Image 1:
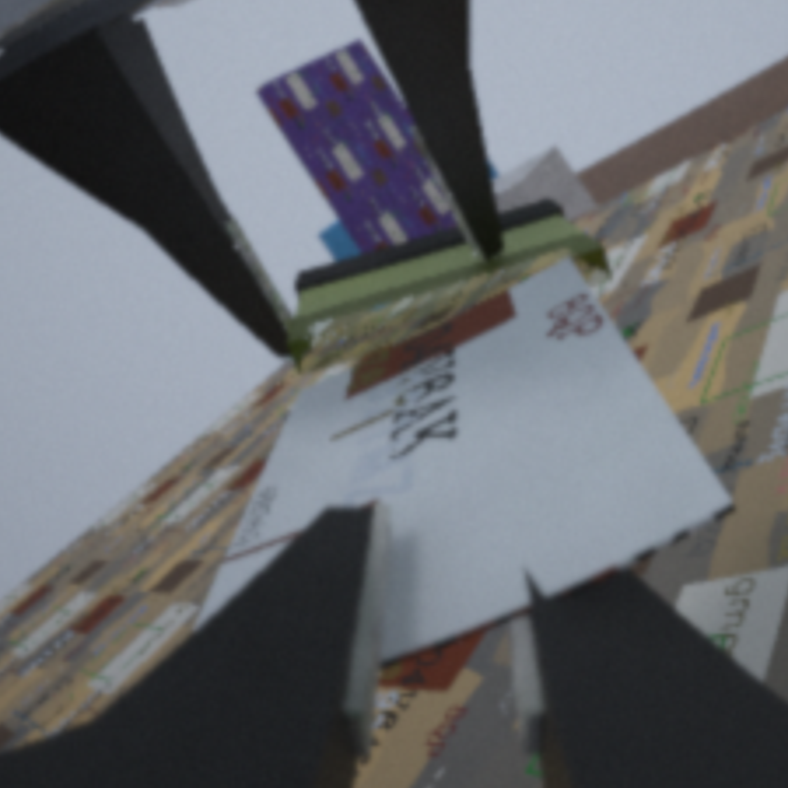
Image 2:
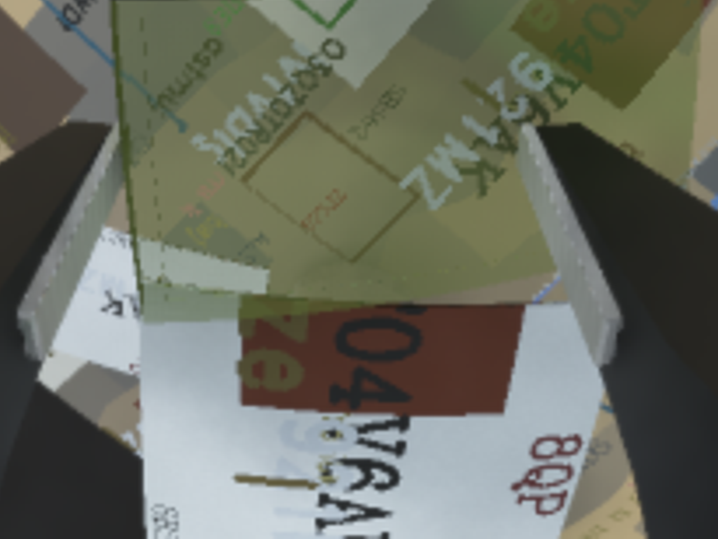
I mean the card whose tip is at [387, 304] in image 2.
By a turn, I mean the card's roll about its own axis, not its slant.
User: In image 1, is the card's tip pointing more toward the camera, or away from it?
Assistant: away
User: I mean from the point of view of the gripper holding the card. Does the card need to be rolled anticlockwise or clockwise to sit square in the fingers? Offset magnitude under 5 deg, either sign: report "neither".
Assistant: clockwise
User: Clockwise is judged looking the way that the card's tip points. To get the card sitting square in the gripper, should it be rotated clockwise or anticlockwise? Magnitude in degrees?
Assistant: clockwise, 27.0 deg
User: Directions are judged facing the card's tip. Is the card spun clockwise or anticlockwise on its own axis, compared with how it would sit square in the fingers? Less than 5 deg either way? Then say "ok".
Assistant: clockwise
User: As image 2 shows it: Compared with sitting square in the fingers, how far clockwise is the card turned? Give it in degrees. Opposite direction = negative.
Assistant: 27.0
